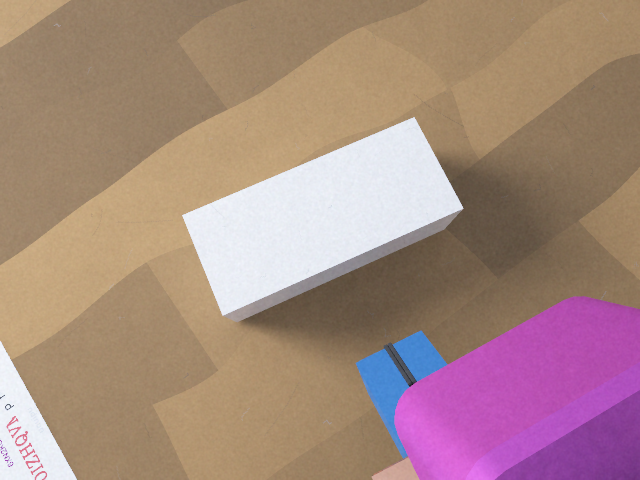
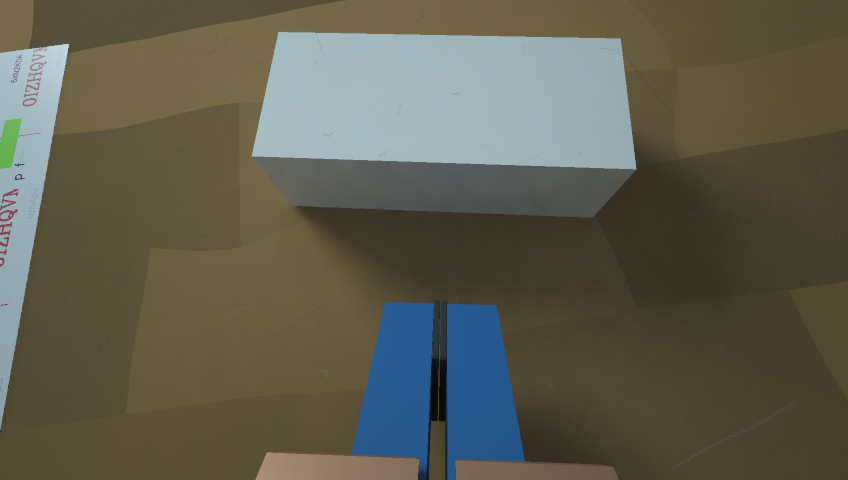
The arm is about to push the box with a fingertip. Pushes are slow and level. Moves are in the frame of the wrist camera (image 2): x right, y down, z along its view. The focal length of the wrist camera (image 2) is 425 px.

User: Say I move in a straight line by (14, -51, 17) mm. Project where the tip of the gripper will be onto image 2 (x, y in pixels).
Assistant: (488, 131)

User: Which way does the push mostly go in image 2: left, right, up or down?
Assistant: up

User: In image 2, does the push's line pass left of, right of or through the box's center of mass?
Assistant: Right of it

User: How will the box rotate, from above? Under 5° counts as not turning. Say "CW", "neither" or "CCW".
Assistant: CCW
